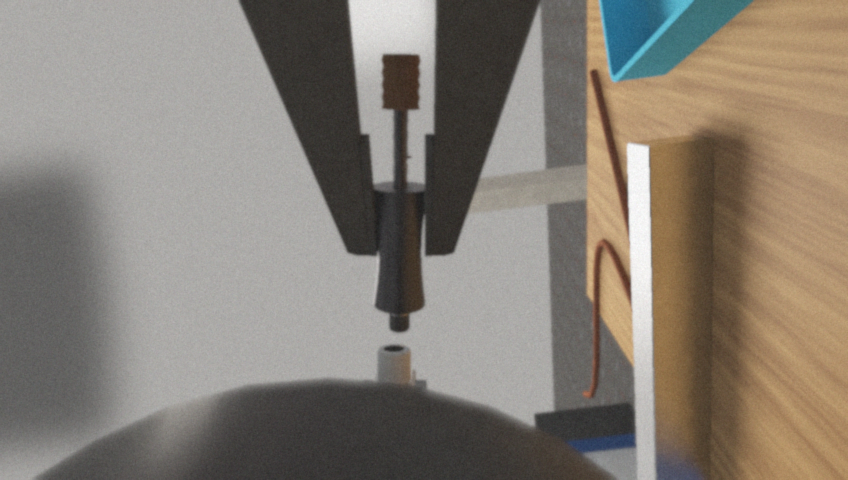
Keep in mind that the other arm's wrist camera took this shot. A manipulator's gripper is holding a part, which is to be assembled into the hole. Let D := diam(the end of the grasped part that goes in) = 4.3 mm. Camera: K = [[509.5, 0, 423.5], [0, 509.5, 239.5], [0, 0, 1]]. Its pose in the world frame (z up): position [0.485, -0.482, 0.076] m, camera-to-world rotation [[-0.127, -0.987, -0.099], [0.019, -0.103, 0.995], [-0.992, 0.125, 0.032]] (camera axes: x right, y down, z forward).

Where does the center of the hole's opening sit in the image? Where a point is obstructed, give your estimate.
[393, 348]

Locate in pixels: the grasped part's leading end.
[399, 328]

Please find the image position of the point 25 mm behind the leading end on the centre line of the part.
[400, 210]

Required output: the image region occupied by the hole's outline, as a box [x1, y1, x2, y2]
[383, 345, 404, 351]

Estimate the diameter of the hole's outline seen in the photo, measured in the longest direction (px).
21 px

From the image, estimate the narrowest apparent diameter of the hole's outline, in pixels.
7 px

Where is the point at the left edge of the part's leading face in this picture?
[388, 328]

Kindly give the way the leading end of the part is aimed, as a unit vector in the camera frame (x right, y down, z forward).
[-0.02, 0.95, 0.31]

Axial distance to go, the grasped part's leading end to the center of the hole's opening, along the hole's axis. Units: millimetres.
5.5 mm

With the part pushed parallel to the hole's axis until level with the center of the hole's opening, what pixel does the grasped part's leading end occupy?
[399, 353]

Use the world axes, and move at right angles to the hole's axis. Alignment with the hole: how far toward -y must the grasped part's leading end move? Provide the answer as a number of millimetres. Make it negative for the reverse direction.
-3.5

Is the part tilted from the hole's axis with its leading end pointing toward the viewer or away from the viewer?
Away

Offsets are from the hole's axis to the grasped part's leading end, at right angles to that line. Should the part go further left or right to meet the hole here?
left

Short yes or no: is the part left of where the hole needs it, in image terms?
No

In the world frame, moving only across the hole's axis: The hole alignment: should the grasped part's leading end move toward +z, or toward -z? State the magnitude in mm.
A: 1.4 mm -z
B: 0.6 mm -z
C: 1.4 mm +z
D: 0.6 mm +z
C

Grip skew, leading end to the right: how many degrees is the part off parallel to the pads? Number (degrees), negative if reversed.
-1

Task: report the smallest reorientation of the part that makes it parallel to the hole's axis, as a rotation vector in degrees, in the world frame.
[2, -1, 12]

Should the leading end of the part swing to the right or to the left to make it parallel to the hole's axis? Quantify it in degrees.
Right, 1°

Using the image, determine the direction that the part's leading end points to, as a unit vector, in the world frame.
[-0.97, 0.21, 0.15]

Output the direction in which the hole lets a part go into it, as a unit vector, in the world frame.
[-0.99, 0.00, 0.13]

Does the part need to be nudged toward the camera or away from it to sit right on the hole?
Away from it

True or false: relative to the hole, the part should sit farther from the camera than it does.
True
